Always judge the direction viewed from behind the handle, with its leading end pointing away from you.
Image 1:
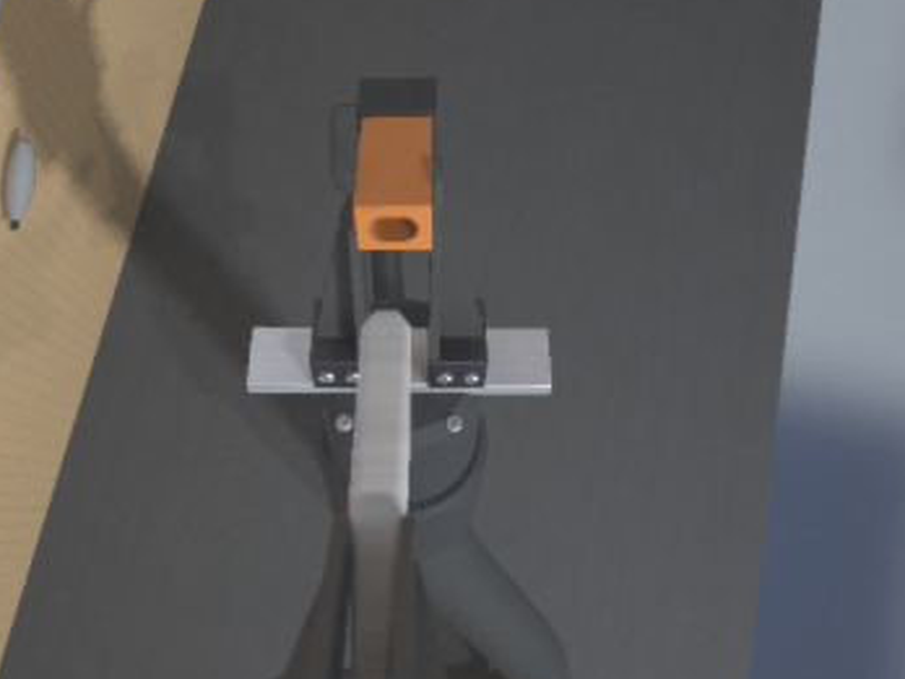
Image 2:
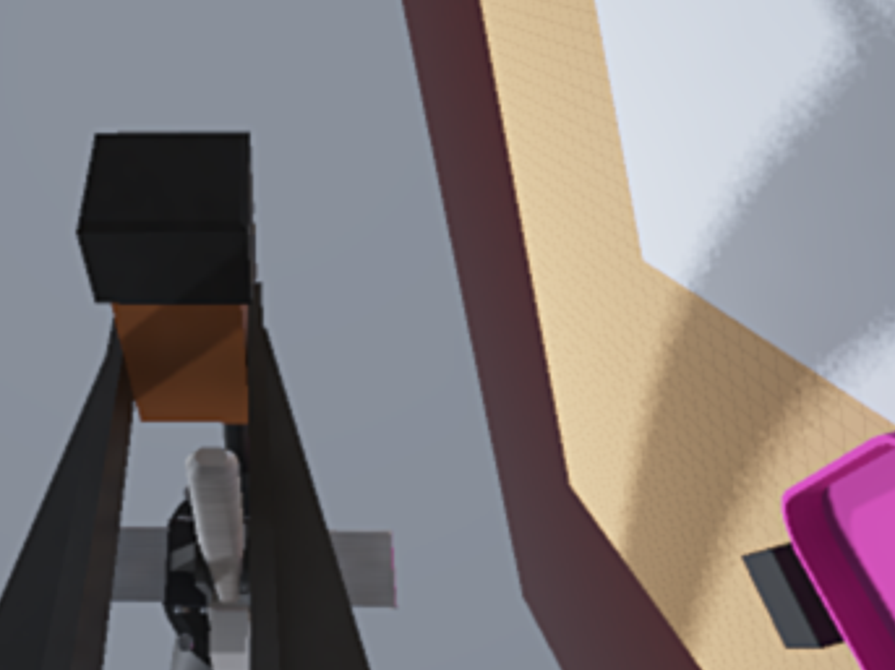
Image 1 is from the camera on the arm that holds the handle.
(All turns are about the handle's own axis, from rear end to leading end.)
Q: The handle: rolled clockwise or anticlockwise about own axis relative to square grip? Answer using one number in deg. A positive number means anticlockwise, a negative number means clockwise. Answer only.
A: 0
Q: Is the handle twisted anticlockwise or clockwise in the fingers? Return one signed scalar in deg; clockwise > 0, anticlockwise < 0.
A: 0
